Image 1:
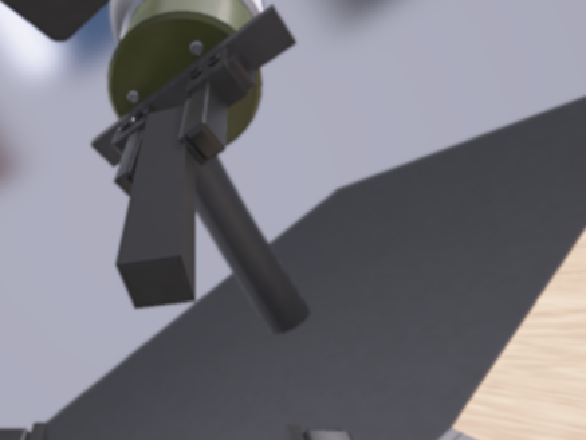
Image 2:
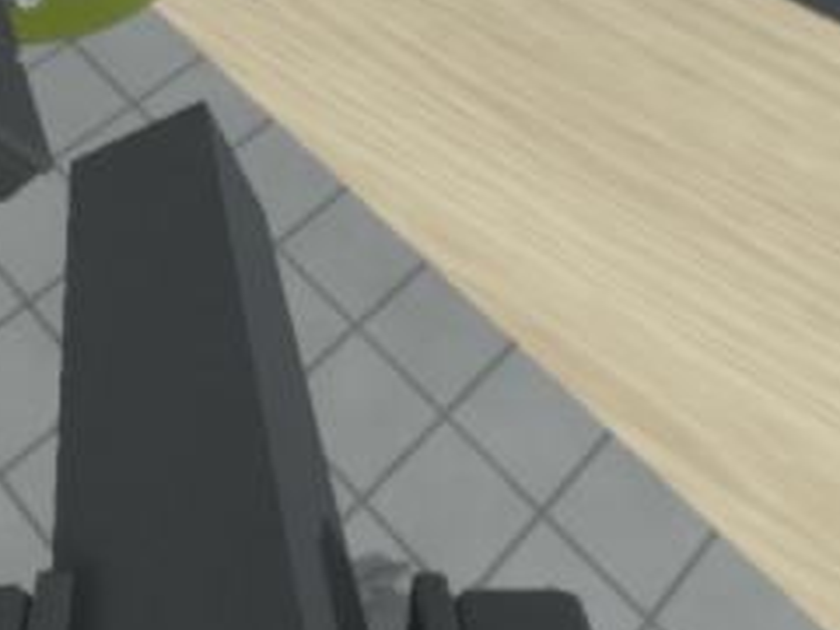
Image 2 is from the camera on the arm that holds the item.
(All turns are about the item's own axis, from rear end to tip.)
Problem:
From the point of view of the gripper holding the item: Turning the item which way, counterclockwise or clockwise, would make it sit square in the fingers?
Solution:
Clockwise
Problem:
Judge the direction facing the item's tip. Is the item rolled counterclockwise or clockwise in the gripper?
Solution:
Clockwise
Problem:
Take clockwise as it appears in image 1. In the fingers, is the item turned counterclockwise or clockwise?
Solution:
Clockwise
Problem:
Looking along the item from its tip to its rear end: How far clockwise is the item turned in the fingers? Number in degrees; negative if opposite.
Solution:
26
